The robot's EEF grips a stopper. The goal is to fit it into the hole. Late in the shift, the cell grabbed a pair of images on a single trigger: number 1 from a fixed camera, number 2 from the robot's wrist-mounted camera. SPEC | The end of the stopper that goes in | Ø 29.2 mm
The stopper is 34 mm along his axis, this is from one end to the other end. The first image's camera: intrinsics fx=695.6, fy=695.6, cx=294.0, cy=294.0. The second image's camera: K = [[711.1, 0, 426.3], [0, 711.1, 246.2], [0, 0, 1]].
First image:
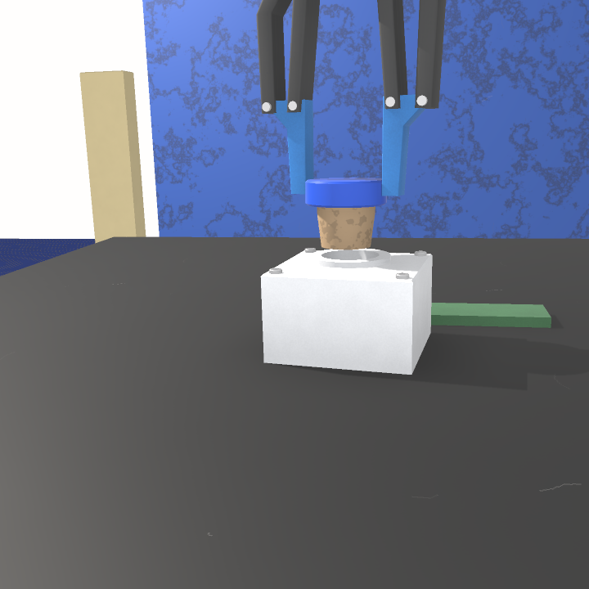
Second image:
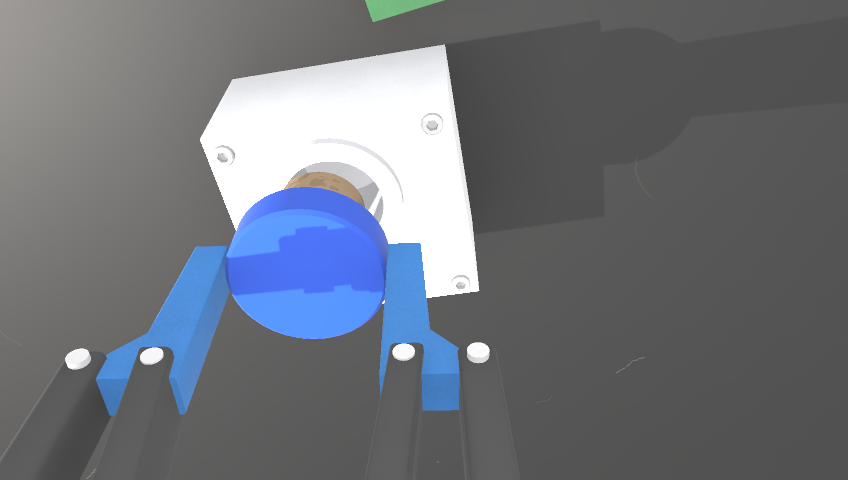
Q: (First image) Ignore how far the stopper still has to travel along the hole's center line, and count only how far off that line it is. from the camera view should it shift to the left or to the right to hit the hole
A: to the right
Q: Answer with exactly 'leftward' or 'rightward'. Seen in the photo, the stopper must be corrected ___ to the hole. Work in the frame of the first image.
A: rightward
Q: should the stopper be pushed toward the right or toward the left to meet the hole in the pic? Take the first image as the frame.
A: toward the right
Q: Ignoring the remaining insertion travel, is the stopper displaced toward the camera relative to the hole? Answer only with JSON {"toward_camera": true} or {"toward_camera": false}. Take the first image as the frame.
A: {"toward_camera": false}
